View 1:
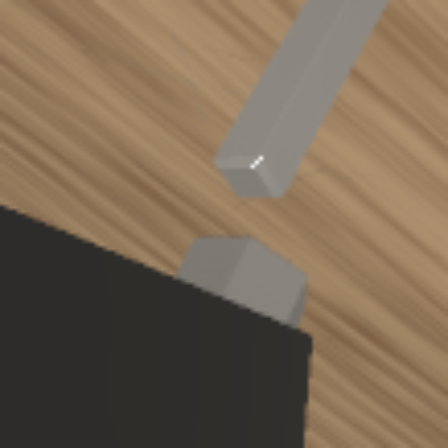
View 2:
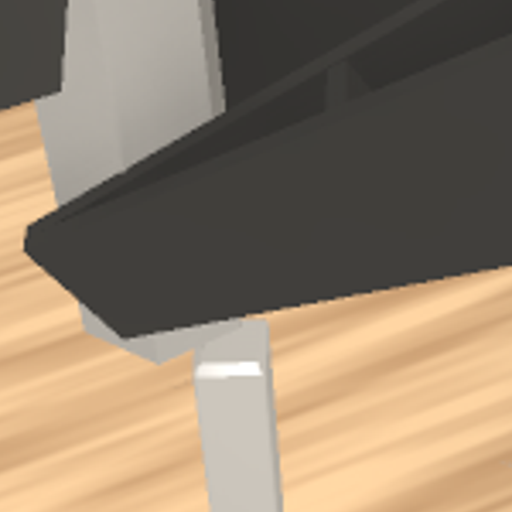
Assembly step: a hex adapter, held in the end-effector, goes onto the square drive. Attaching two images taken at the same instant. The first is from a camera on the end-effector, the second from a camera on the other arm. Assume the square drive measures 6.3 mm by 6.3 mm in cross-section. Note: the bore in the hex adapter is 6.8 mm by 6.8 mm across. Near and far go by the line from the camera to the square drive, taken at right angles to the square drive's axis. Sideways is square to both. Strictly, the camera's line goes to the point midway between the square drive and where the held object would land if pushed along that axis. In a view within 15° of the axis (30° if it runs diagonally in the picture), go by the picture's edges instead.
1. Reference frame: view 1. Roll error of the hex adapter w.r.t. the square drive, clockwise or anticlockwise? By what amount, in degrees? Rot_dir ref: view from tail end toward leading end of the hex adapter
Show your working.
Across its leading end, its midline runs from (200, 272) to (304, 273)
Matched to the square drive, that would run from (200, 272) to (304, 273)
So it's rolled about 0°
Answer: 0 degrees

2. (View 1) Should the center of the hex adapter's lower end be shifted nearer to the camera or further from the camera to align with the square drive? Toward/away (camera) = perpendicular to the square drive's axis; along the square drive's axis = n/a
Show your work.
View 1: leading end at (251, 272), square drive at (245, 182)
View 2: leading end at (165, 298), square drive at (230, 341)
Let g be the gap along the axis, d the offset away from view 1's camera, and s the offset to the right in view 1
s ≈ 4.9 mm
In view 1 it looks 8.0 mm out along the axis: 0.84 g + 0.54 d - 0.01 s = 8.0
In view 2 it looks -4.9 mm across the axis (right is positive): -0.62 d - 0.79 s = -4.9
Solving: g = 8.5 mm, d = 1.7 mm
Answer: Nearer
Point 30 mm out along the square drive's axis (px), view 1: (126, 421)
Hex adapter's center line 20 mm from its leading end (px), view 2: (136, 124)
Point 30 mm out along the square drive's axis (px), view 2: (203, 87)
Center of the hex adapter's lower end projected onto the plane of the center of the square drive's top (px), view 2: (174, 363)
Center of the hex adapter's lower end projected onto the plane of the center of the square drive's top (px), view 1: (282, 210)
